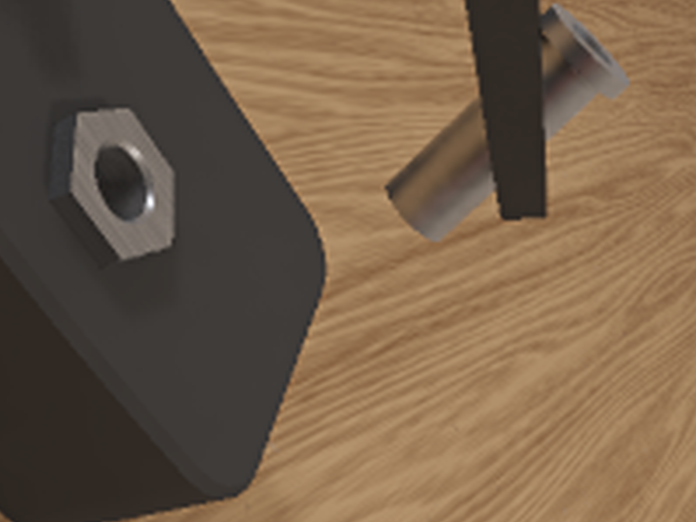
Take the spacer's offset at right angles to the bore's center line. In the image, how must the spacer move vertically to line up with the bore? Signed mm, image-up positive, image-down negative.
+13 mm
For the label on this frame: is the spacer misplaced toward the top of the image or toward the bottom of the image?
Bottom
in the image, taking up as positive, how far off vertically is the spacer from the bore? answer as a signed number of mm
-13 mm
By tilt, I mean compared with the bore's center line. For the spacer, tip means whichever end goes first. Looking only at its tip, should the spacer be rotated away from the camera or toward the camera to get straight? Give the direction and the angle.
Away from the camera, 6°
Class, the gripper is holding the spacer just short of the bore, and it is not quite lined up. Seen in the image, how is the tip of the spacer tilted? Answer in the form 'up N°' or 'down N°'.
down 23°
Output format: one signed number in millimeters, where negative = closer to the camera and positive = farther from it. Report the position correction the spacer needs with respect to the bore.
5
